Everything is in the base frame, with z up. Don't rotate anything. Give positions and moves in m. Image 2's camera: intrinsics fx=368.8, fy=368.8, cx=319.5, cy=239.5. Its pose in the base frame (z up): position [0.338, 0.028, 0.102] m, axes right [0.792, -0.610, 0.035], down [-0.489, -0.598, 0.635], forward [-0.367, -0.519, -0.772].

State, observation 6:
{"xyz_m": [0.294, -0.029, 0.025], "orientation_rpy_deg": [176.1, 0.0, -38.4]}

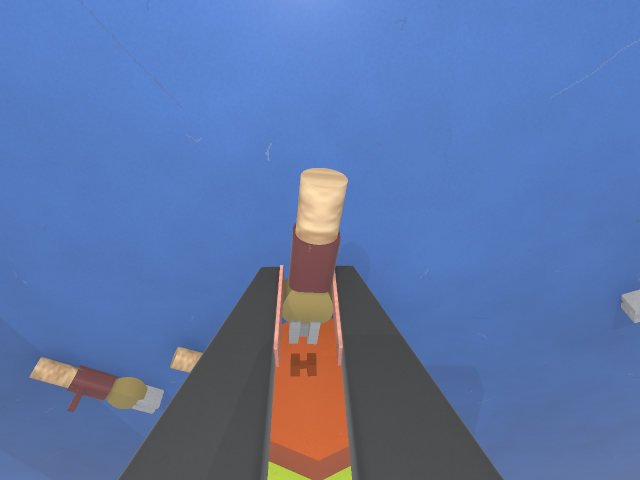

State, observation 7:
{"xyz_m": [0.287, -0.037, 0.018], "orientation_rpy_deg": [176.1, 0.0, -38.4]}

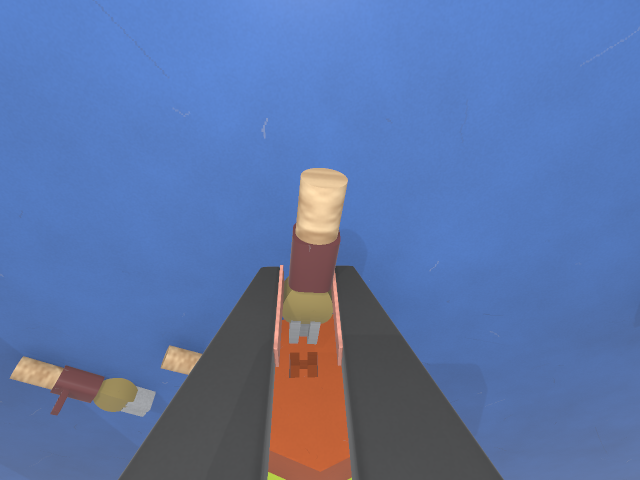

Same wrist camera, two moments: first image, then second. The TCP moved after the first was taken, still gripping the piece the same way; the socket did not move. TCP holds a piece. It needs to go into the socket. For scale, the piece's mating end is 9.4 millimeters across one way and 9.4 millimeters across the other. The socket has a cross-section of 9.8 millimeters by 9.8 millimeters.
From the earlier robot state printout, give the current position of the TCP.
[0.287, -0.037, 0.018]
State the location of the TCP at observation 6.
[0.294, -0.029, 0.025]
